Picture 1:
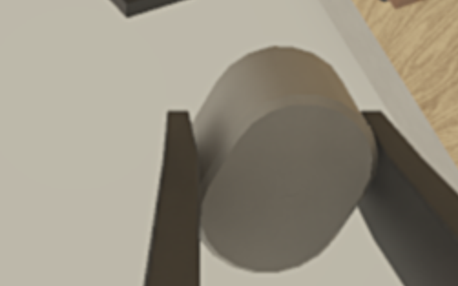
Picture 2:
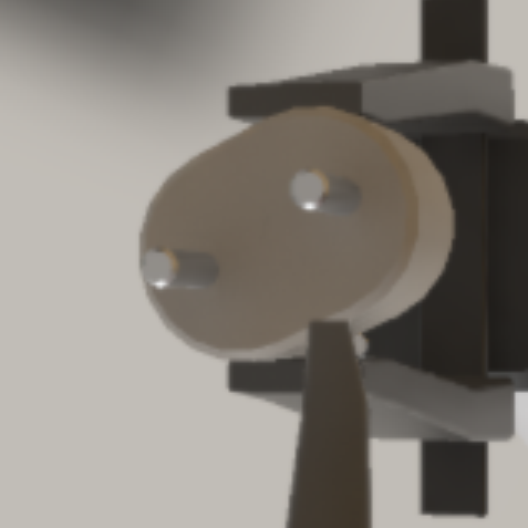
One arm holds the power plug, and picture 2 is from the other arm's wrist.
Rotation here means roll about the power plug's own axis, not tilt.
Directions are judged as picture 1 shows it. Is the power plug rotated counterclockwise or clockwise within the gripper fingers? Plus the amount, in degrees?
26° clockwise
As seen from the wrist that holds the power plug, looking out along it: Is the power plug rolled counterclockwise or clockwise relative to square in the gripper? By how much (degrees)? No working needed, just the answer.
26° clockwise
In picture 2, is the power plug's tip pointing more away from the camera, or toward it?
Toward
